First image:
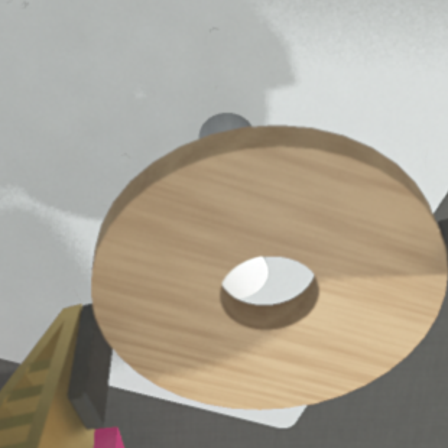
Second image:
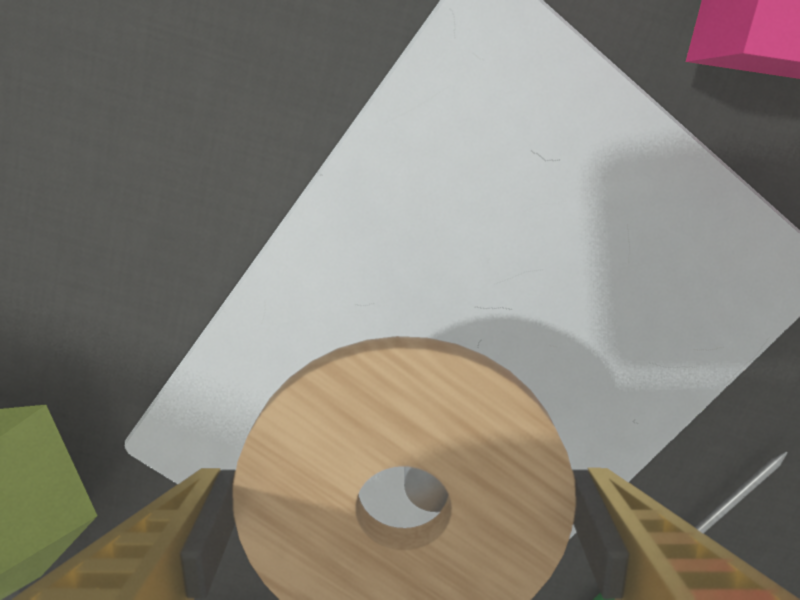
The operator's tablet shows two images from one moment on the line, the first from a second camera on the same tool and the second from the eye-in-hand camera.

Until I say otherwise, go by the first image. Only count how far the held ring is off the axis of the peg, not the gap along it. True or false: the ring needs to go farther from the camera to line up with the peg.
True
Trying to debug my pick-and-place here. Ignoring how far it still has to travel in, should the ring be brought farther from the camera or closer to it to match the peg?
Farther
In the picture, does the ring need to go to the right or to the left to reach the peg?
It needs to go to the left.
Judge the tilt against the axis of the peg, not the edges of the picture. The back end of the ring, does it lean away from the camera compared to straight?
Yes
